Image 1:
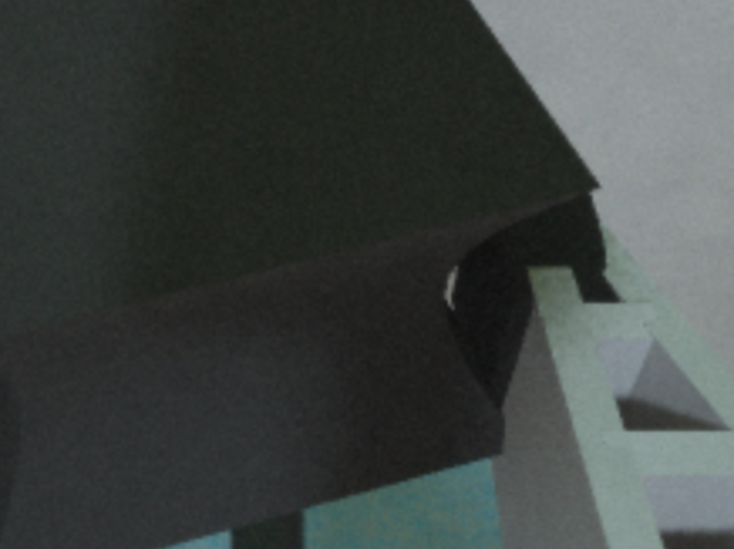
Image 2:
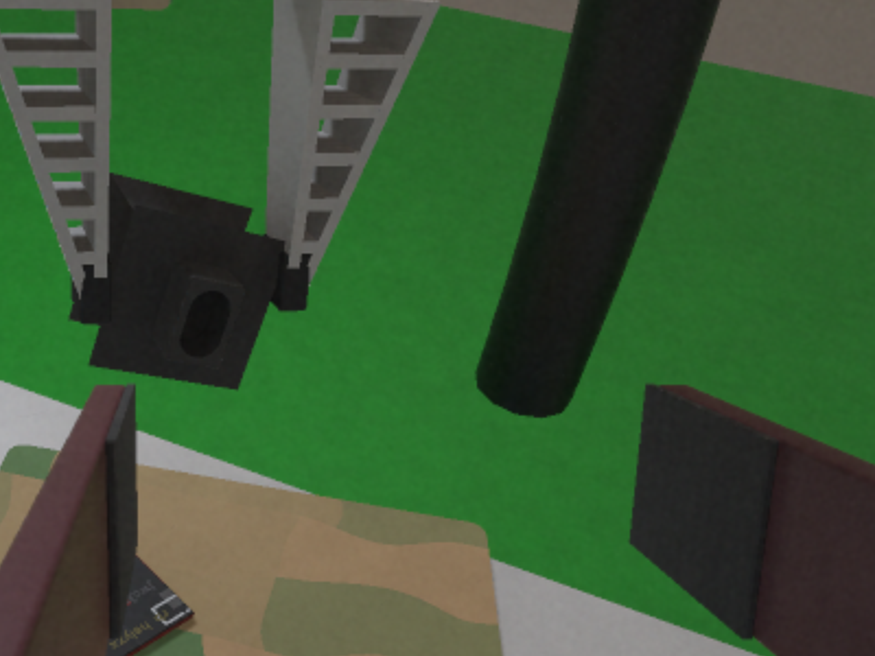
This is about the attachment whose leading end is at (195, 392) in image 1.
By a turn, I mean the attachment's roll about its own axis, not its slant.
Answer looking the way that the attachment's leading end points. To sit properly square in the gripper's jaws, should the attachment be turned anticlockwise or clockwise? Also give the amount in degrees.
16 degrees clockwise
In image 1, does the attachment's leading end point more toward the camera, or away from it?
Away
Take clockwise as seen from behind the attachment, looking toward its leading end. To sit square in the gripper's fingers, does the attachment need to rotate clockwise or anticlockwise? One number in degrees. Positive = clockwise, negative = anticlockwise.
16
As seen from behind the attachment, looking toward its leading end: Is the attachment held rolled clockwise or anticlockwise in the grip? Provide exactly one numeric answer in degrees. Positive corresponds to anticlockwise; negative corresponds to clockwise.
16
